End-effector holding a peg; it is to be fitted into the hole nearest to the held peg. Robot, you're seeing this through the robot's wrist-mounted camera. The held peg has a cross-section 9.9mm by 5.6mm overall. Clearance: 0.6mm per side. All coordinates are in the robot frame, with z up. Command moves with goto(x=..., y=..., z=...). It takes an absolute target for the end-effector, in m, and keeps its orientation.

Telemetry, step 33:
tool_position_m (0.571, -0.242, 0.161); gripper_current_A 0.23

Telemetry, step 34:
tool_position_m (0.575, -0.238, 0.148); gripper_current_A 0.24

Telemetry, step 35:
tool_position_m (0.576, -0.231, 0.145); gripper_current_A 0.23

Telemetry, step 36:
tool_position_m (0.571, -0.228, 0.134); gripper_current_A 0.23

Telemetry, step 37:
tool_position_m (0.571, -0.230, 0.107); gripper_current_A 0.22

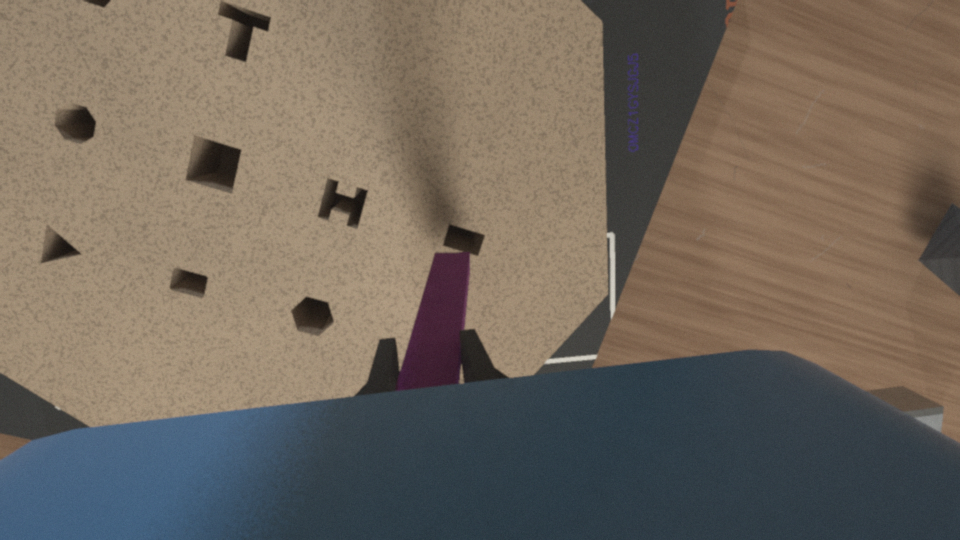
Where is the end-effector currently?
(0.571, -0.230, 0.107)

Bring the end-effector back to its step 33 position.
goto(x=0.571, y=-0.242, z=0.161)

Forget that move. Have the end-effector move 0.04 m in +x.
goto(x=0.611, y=-0.230, z=0.107)
